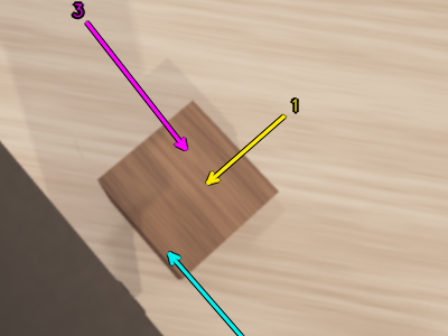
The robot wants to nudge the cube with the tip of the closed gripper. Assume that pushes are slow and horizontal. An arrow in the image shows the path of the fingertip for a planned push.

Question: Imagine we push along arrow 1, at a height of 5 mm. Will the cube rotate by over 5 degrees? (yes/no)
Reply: no
